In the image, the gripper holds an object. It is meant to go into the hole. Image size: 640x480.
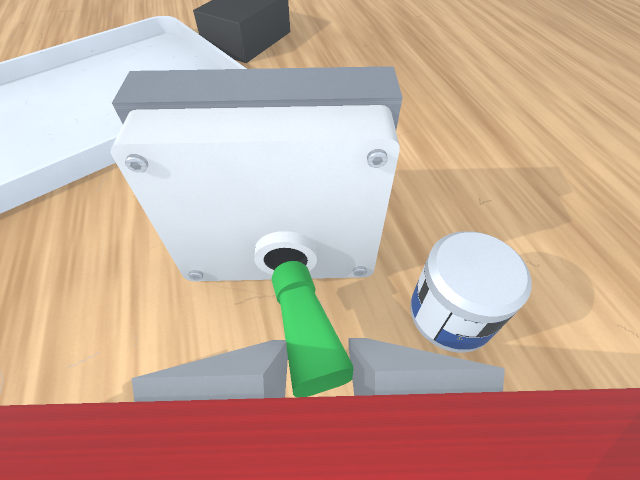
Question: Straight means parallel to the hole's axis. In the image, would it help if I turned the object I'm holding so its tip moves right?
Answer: Yes
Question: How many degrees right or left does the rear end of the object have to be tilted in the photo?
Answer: 15° left.
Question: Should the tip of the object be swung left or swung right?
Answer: It should be swung right.
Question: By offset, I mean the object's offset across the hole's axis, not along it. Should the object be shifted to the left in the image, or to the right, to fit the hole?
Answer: It should be shifted to the left.
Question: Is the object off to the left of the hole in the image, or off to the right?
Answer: It's off to the right.
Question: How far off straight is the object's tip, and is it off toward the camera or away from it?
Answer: 8°, away from the camera
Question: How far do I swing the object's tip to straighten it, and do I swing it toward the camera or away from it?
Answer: 8°, toward the camera
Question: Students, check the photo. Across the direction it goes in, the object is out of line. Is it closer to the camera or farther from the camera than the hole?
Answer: Farther
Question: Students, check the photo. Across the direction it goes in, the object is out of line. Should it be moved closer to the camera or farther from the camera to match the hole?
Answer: Closer
